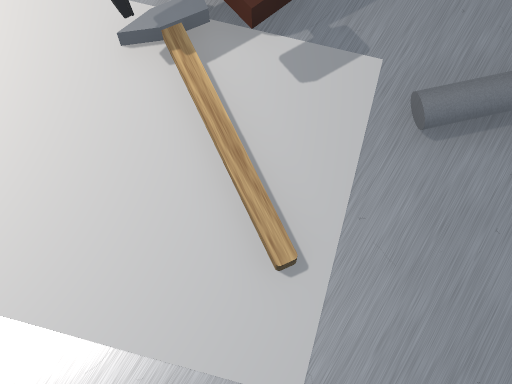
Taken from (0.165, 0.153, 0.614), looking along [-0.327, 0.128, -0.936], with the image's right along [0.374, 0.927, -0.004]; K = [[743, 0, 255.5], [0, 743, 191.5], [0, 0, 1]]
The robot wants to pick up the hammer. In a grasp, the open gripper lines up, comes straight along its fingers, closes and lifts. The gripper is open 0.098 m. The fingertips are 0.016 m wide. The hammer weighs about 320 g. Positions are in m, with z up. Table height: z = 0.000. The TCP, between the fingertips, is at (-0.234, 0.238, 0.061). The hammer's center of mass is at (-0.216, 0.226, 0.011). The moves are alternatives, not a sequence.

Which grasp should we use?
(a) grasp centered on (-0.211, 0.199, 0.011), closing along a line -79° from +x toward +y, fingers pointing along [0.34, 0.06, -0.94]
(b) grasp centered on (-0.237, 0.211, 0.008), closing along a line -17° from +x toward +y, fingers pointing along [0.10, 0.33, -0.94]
(b)
